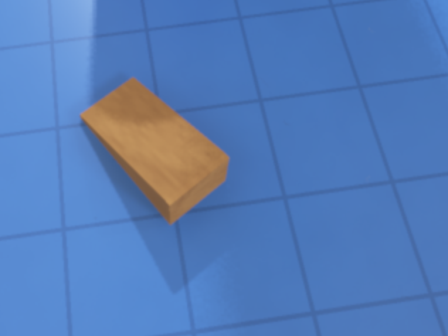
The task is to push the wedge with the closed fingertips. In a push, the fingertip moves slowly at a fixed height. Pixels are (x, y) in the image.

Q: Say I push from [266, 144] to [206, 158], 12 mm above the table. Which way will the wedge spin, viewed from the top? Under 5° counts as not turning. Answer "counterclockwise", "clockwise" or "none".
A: clockwise
